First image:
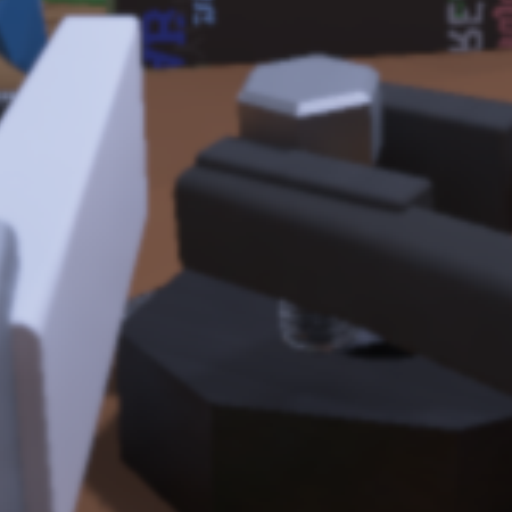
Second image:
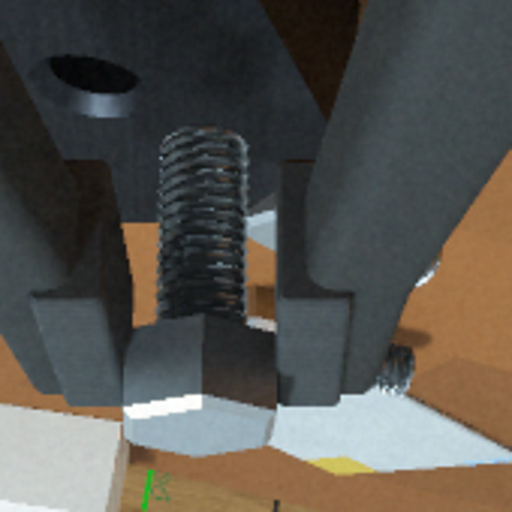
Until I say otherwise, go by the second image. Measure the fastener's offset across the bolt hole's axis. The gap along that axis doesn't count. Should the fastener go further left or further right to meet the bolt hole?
left

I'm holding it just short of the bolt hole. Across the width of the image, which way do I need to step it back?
To the left.

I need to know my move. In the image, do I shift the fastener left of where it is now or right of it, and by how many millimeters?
Left of it, 13.8 mm

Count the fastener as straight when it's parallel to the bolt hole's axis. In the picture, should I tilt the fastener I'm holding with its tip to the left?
No

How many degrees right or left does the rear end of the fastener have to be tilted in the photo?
7.7° left.

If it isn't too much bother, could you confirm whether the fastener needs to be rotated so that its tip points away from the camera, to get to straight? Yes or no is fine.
No
